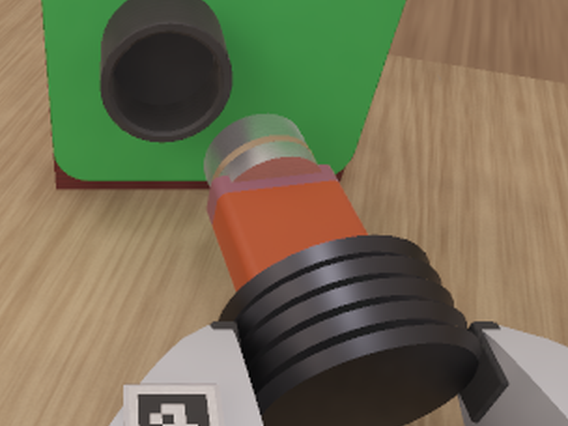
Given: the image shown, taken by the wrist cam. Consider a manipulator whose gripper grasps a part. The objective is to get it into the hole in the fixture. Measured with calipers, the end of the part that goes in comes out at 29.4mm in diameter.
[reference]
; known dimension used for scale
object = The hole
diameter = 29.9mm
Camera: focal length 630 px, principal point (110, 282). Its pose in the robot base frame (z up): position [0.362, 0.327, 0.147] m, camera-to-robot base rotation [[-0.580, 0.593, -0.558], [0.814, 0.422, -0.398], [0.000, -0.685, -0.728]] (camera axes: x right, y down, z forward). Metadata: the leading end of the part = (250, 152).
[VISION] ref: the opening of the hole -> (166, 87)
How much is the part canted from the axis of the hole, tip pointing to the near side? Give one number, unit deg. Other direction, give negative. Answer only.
+8
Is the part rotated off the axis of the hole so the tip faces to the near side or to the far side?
near side
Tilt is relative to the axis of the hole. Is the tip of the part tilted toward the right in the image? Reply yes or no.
no
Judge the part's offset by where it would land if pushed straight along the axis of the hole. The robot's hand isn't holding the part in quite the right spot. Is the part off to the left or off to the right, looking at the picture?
It's off to the right.
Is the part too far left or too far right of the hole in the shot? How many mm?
Right, 20 mm
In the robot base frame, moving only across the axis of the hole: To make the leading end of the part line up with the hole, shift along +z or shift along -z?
+z
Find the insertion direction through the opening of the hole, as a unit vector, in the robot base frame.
[-0.81, -0.58, 0.00]
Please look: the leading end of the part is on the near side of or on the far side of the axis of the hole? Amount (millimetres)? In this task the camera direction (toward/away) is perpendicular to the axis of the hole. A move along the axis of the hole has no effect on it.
far side, 26 mm
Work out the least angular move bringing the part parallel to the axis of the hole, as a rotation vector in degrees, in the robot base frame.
[3, -5, -10]
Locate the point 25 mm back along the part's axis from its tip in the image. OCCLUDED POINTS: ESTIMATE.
(278, 213)
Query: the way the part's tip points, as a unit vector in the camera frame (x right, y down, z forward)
[-0.17, -0.78, 0.60]
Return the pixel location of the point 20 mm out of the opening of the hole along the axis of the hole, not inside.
(170, 128)
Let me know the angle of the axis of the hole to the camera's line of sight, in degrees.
30°
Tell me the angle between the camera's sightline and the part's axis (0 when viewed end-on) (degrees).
46°
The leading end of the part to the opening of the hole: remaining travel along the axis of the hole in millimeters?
3 mm
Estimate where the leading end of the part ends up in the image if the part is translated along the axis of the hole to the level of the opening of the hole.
(249, 146)
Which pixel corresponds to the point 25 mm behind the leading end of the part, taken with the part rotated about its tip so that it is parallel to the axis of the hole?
(265, 207)
